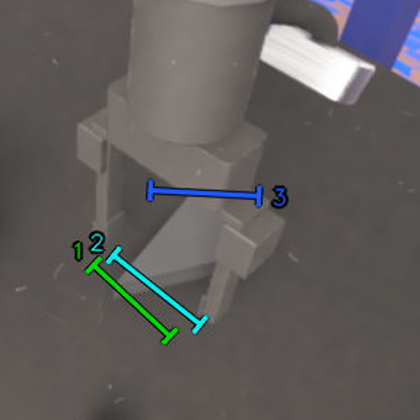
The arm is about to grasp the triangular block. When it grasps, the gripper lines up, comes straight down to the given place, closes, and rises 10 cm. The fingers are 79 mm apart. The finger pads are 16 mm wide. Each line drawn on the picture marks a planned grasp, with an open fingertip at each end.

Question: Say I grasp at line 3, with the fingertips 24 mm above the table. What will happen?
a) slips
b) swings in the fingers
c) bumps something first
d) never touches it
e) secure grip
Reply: d
